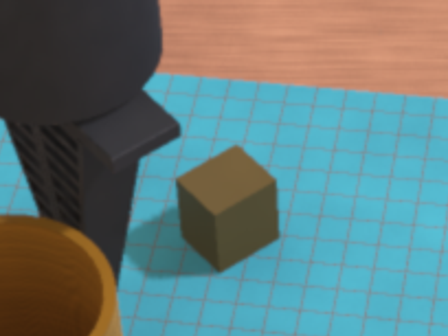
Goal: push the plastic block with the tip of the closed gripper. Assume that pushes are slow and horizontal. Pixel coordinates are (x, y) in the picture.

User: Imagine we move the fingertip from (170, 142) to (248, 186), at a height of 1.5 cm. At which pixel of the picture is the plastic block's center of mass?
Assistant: (228, 208)

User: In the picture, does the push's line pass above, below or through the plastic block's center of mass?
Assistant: Above it

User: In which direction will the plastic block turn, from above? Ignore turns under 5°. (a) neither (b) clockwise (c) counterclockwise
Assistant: b
